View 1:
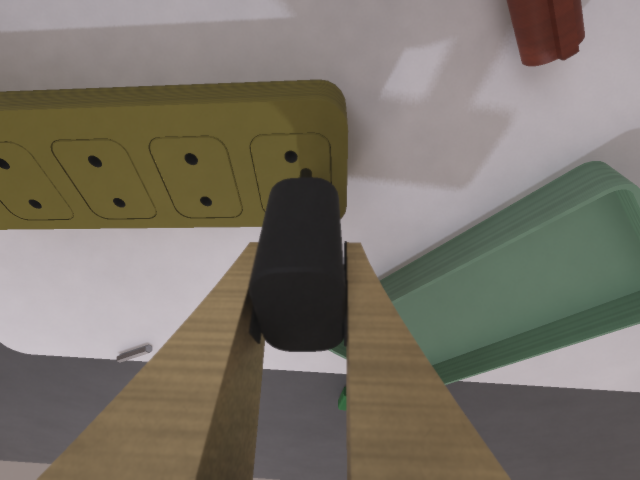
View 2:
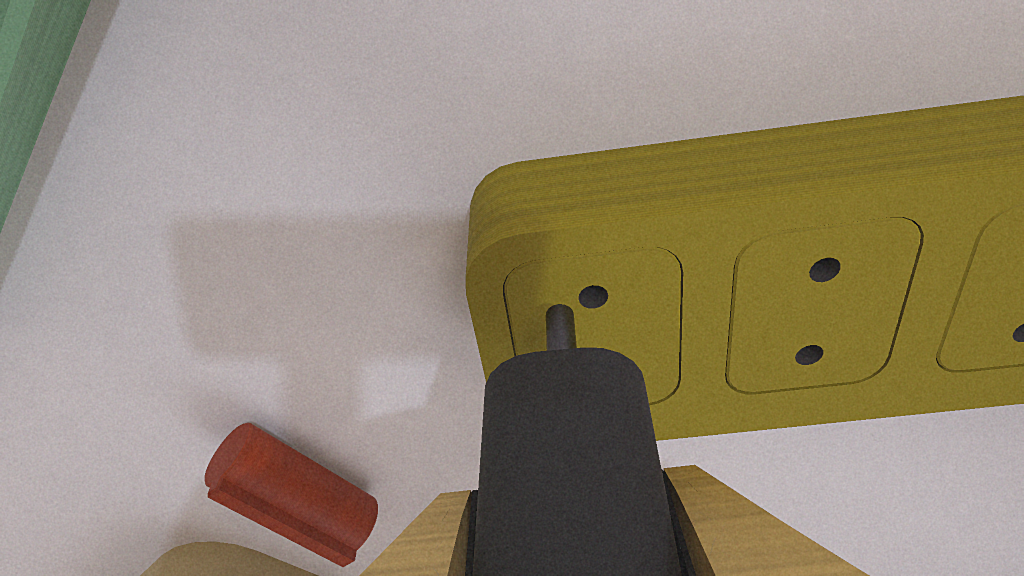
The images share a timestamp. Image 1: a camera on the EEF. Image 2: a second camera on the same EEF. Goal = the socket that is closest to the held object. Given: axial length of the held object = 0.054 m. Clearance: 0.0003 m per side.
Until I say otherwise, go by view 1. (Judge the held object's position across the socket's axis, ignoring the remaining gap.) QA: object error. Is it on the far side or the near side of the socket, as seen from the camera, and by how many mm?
Far side, 1.7 mm
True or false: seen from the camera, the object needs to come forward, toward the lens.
True
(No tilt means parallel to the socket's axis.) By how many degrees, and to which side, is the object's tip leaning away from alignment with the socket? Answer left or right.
1.8 degrees, left
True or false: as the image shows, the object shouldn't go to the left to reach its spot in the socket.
False
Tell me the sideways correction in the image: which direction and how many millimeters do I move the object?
Left, 6.3 mm
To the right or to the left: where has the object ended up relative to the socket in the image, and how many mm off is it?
To the right, 6.3 mm
